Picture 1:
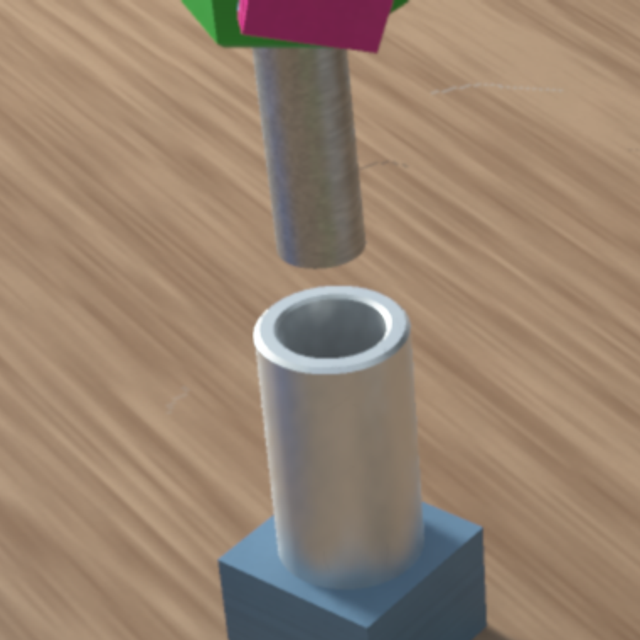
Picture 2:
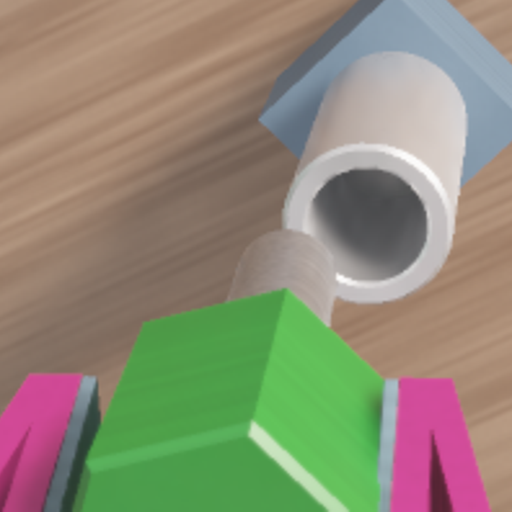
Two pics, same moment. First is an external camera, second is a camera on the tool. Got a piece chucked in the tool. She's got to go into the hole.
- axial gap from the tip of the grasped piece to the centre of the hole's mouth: 10.9 mm
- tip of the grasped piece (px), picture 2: [287, 277]
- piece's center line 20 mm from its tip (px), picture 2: [252, 409]
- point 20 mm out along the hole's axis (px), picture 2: [338, 344]
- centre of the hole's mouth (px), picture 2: [367, 226]
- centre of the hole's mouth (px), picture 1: [332, 325]
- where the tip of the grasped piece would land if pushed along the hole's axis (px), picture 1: [331, 357]

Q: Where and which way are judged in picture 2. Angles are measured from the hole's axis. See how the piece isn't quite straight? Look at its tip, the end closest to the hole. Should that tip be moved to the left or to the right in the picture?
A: Right

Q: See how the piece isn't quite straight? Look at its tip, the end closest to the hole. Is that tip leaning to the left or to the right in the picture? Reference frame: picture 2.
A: Left
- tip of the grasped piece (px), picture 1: [321, 246]

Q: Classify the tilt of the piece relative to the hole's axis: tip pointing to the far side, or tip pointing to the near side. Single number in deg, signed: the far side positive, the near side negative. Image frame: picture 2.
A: 1
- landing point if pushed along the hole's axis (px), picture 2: [306, 218]
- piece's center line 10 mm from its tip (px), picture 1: [309, 135]

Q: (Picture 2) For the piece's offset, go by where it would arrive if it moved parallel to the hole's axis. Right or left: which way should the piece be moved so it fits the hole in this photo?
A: right
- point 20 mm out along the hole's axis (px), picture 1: [314, 118]
